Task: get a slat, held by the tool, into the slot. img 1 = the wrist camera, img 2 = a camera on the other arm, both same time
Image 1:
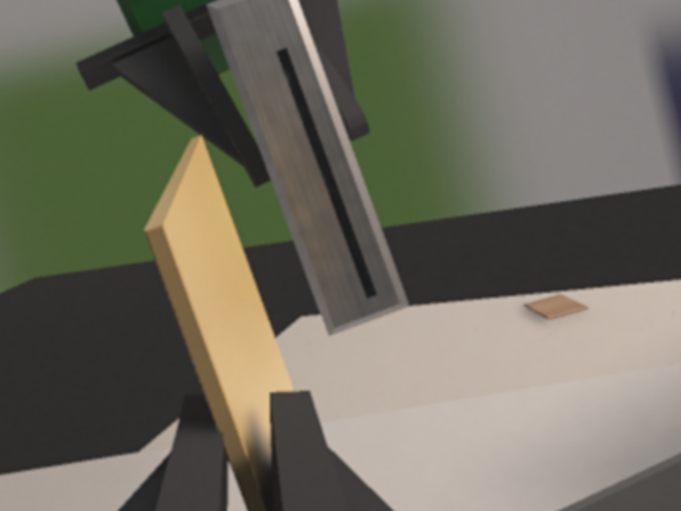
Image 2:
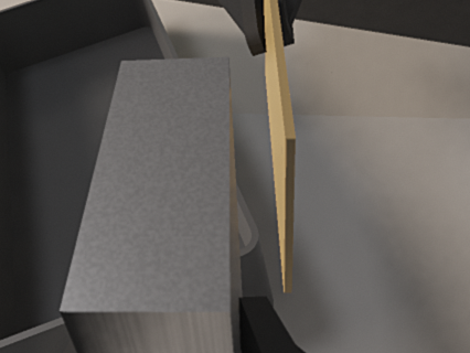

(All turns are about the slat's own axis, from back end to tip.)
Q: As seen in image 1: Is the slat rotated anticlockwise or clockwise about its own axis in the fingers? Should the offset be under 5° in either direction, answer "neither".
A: Anticlockwise
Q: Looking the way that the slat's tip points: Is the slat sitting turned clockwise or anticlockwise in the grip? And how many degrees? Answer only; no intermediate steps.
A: 18° anticlockwise
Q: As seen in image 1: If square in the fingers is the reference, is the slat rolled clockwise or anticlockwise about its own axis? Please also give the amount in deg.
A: 18° anticlockwise
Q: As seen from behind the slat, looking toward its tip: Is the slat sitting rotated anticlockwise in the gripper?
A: Yes
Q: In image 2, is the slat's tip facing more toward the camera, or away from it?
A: Toward
